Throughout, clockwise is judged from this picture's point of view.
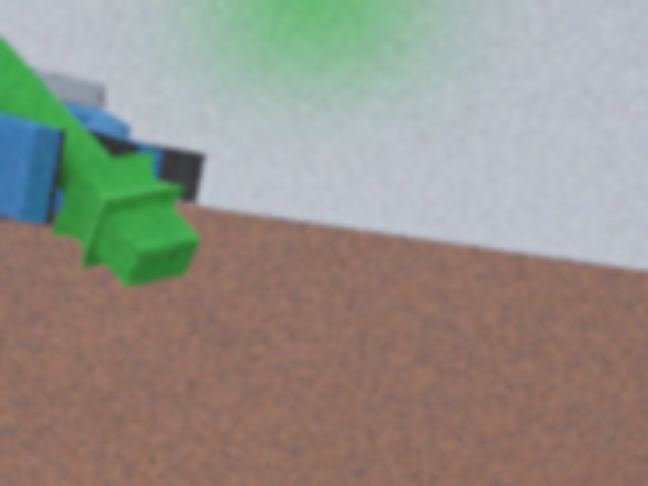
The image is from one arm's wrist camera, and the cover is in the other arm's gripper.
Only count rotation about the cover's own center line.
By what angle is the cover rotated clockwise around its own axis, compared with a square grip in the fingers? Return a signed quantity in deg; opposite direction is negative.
-10
